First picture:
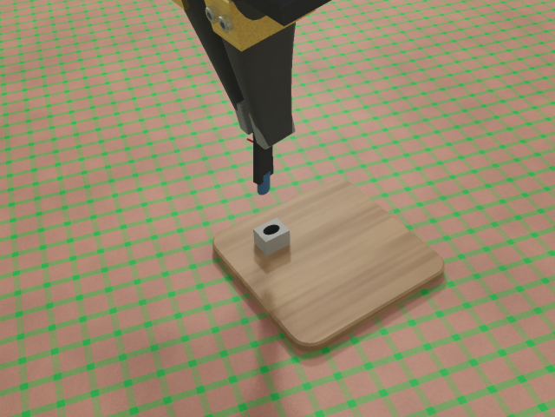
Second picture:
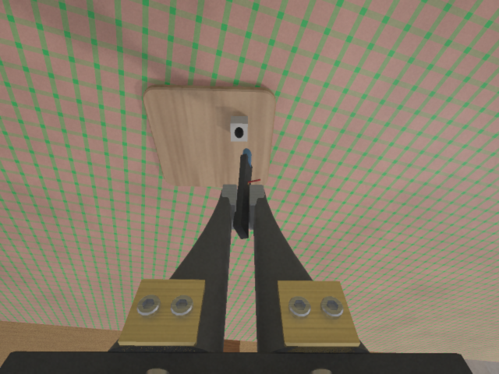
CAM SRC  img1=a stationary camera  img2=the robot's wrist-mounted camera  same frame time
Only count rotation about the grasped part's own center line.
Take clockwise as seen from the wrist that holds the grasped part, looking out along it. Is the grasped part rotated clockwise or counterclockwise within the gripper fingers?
counterclockwise

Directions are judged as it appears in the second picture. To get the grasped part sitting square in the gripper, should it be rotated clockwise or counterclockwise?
clockwise

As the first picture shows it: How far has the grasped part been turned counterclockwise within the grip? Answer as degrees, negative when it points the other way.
20

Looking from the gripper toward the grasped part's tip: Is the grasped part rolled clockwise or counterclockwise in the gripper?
counterclockwise
